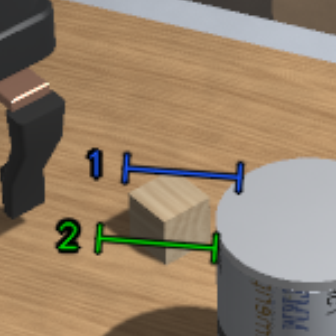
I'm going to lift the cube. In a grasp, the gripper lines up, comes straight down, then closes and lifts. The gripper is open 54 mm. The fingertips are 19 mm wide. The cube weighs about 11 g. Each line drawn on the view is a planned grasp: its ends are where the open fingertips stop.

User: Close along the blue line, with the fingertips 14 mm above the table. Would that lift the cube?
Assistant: No
